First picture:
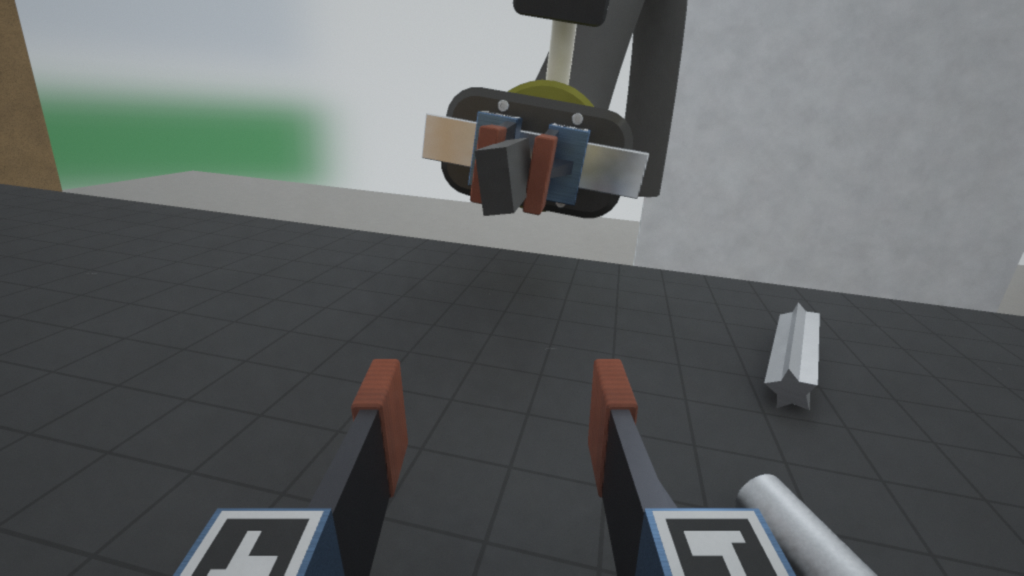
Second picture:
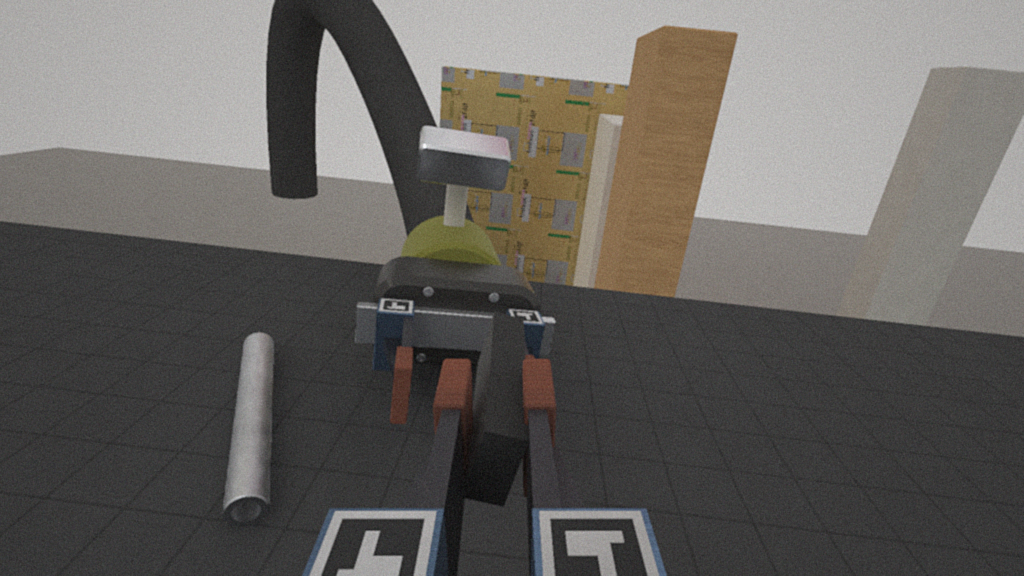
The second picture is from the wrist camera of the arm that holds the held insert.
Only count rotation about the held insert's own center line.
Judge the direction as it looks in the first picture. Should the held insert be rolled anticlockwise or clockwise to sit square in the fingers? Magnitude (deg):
clockwise, 16°
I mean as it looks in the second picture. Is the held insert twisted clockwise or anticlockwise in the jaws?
clockwise
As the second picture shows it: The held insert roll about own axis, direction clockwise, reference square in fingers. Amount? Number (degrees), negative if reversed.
16
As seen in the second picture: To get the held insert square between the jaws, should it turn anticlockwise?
yes
